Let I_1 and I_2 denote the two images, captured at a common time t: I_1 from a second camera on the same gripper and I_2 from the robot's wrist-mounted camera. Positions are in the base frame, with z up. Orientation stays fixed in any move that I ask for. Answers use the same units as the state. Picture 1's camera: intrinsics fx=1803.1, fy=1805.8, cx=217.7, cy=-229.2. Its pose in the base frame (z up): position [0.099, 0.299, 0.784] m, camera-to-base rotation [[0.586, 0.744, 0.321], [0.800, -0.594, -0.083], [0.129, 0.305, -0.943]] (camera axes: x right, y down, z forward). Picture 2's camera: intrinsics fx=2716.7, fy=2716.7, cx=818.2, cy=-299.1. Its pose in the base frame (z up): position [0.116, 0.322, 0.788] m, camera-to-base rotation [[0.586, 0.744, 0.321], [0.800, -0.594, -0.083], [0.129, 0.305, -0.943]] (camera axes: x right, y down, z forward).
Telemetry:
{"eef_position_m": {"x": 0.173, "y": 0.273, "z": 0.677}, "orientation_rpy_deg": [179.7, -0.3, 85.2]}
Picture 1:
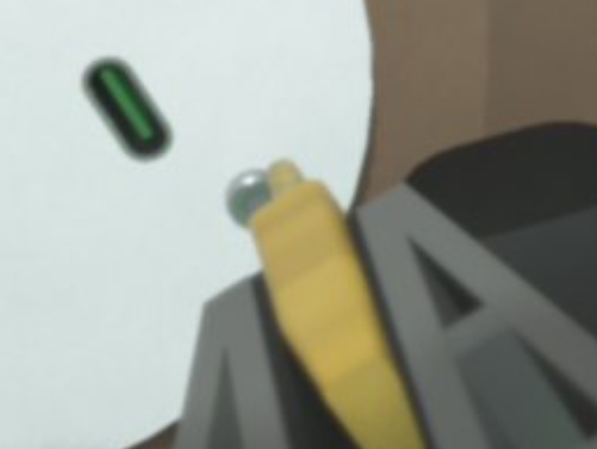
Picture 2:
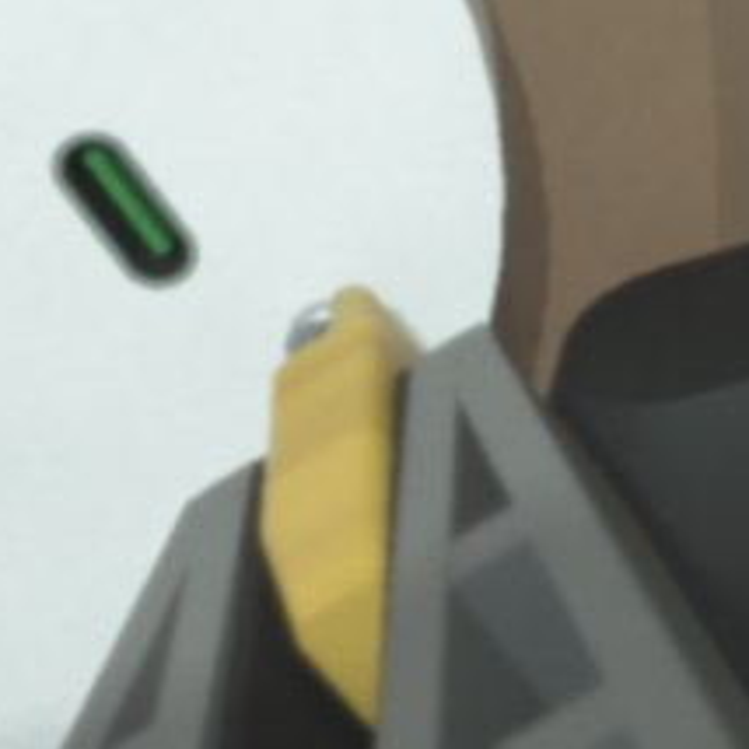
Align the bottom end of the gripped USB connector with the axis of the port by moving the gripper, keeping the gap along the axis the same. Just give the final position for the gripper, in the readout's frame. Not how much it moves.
{"x": 0.160, "y": 0.266, "z": 0.677}

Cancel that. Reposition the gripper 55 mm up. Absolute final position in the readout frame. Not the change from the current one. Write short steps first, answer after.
Now at {"x": 0.173, "y": 0.273, "z": 0.677}
Move by {"x": 0.000, "y": 0.000, "z": 0.055}
x: 0.173 + 0.000 = 0.173
y: 0.273 + 0.000 = 0.273
z: 0.677 + 0.055 = 0.732
=> {"x": 0.173, "y": 0.273, "z": 0.732}
